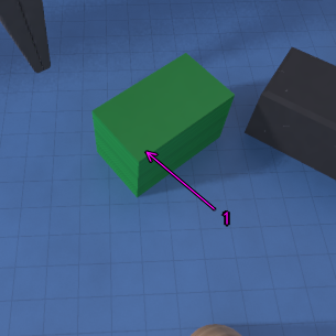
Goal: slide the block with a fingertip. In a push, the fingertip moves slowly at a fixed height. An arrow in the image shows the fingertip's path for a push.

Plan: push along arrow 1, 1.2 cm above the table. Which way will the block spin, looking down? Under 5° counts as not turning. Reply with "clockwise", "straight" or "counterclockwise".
clockwise
